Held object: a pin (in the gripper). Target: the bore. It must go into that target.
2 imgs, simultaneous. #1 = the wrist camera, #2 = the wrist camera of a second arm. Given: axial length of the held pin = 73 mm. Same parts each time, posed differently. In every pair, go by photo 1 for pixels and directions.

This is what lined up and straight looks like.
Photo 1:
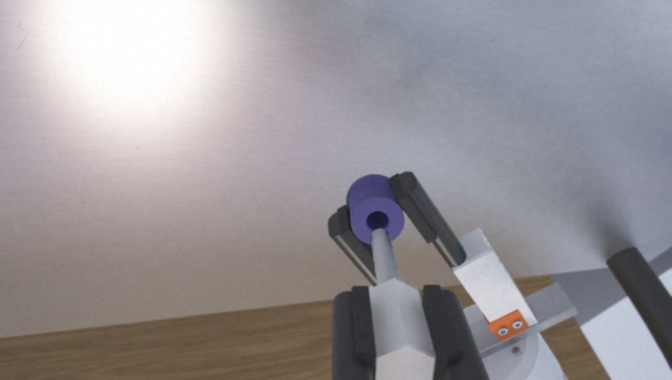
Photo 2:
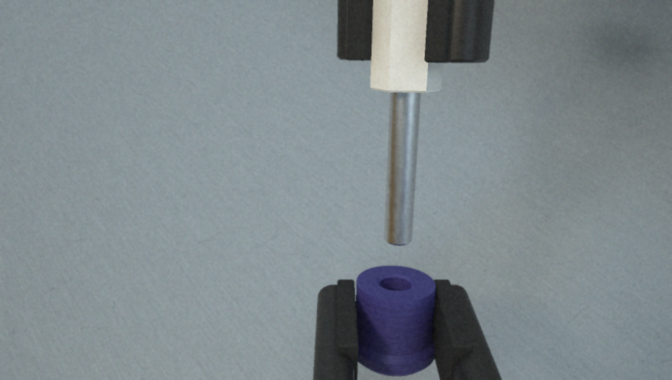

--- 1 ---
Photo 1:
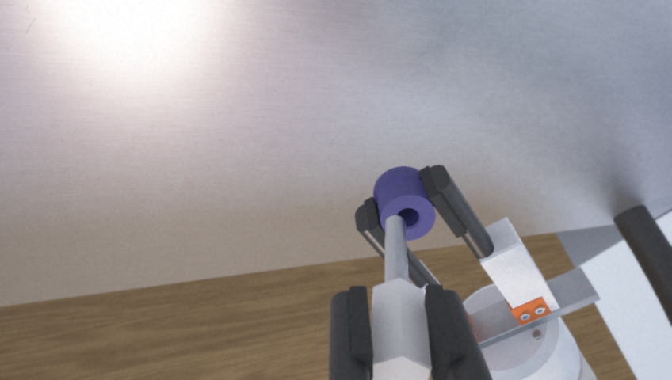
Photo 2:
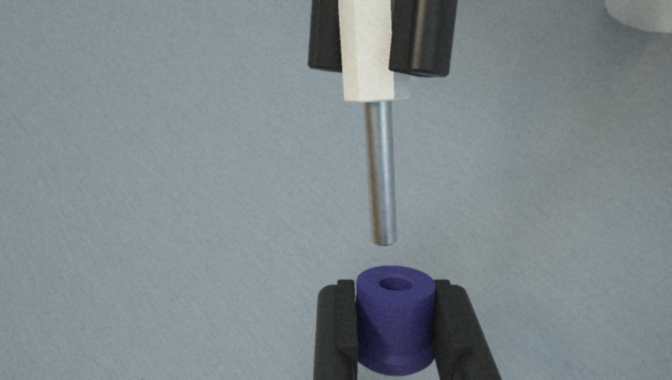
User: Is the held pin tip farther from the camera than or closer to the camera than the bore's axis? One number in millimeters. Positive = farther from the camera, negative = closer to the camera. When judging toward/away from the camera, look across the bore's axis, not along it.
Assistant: -6

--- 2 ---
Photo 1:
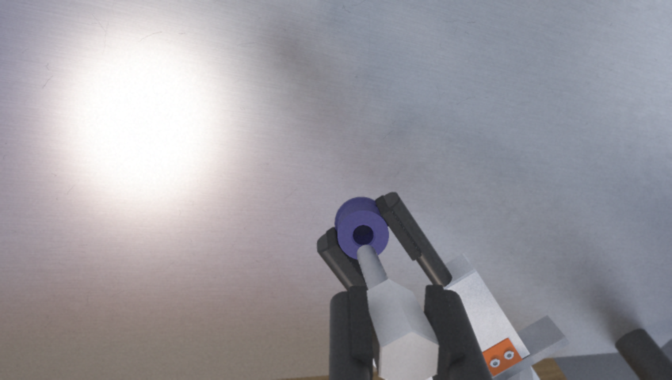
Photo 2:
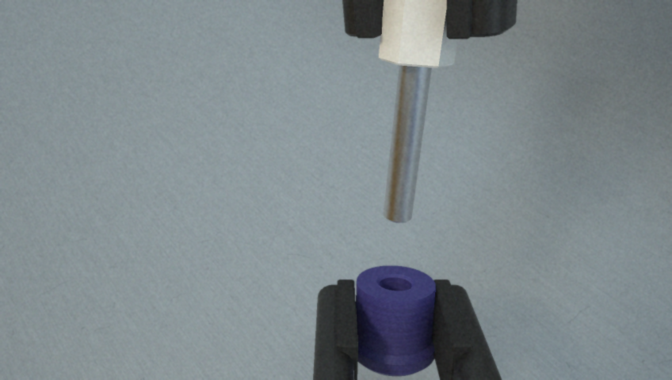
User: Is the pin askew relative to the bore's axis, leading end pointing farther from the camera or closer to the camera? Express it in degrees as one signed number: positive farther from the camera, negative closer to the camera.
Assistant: -4.8
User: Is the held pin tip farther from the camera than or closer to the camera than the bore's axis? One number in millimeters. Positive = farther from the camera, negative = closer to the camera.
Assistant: 1

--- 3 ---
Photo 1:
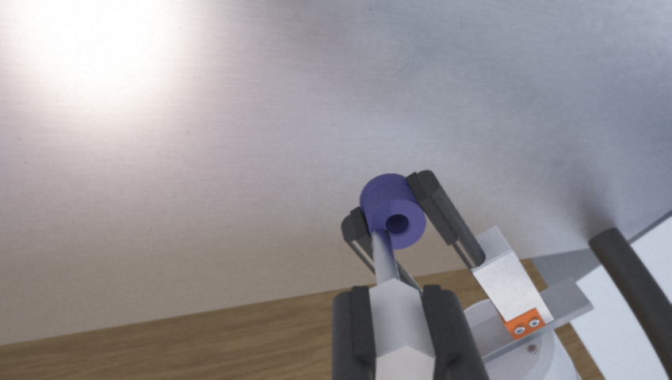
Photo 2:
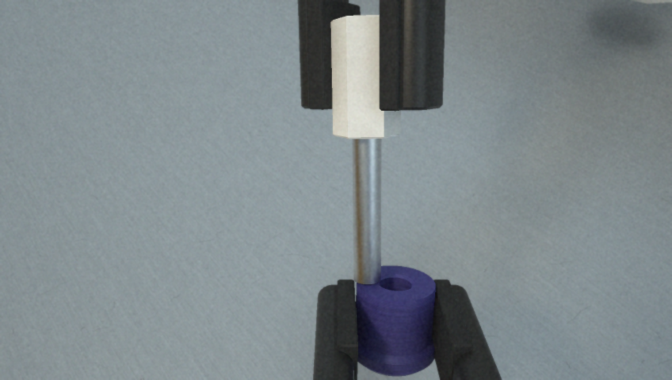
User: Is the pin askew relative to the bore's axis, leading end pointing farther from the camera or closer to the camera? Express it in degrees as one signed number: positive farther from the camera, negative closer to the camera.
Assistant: 3.0
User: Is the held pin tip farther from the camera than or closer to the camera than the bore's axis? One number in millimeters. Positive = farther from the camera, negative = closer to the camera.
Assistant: 2

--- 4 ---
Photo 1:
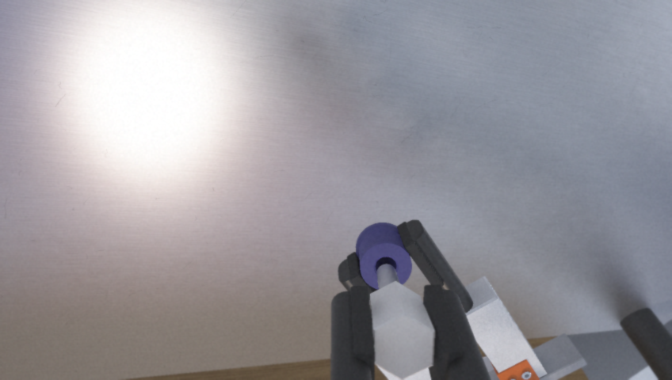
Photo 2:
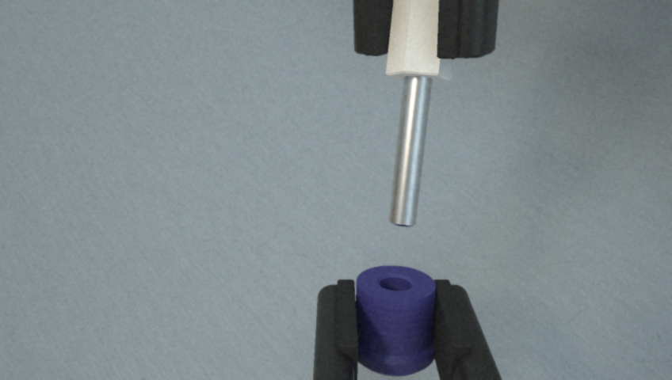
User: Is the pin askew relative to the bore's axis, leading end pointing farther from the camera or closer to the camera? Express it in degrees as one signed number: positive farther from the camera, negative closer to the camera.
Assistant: 11.1
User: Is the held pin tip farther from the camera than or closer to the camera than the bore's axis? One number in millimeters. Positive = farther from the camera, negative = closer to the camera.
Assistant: -5
